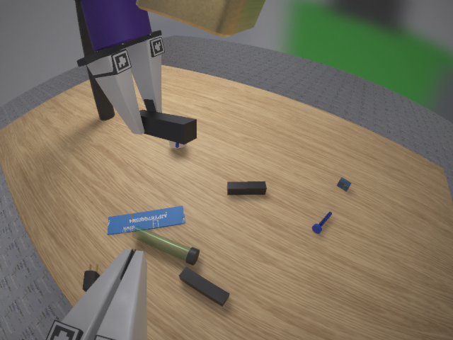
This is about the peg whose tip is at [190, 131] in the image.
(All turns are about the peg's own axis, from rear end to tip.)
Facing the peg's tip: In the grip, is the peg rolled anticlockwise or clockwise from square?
clockwise
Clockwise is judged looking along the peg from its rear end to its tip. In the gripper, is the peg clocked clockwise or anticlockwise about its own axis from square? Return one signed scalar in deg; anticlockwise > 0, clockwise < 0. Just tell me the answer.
14
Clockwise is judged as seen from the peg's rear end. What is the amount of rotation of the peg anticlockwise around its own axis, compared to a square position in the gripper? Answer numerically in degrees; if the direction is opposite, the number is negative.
14
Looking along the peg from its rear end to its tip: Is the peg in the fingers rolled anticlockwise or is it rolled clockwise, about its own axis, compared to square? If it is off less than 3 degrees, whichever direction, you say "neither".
anticlockwise
